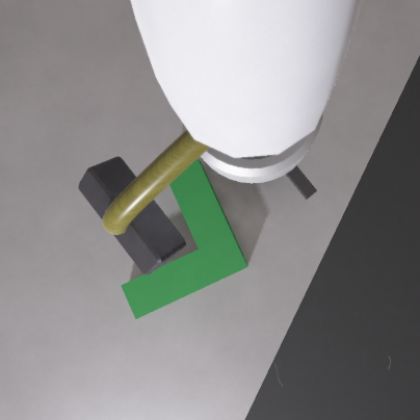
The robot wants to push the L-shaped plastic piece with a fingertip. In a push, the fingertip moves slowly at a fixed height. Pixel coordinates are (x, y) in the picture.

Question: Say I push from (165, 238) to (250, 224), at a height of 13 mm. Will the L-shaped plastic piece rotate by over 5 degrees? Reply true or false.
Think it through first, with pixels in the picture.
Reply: In the picture, it goes mostly right.
The center of mass is at (192, 245).
The push's line passes above the center of mass.
Pushing right, above the center of mass, turns it clockwise.
Answer: true
